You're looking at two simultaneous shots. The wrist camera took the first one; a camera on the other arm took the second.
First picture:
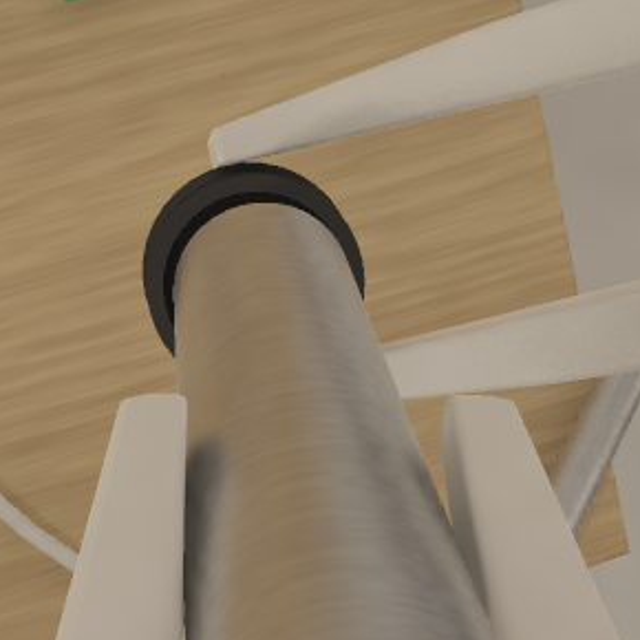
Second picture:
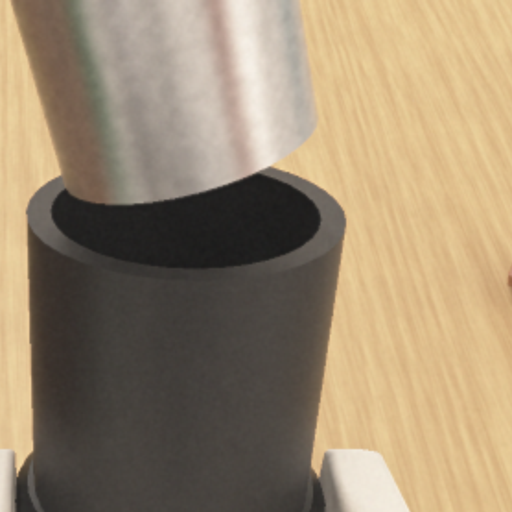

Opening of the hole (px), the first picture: (255, 285)
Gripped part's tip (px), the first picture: (261, 289)
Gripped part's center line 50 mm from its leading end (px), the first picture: (321, 582)
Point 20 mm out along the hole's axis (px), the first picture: (263, 303)
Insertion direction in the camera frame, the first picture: [0.03, -0.20, 0.98]
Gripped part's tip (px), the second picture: (187, 146)
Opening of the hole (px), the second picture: (184, 210)
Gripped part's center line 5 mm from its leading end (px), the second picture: (169, 66)
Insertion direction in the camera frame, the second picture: [0.00, 0.81, 0.58]
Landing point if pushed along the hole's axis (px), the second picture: (184, 213)
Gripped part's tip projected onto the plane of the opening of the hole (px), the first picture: (260, 285)
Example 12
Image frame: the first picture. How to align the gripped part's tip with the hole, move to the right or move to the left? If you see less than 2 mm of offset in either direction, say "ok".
ok
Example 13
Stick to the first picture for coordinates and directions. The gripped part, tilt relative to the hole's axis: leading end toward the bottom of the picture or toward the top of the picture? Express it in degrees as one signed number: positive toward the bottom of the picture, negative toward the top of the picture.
-16
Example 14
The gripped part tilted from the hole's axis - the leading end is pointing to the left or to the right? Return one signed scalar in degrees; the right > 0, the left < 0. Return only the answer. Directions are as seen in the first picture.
-2
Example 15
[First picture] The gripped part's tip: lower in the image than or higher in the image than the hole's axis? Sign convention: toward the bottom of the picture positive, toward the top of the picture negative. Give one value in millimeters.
0.0
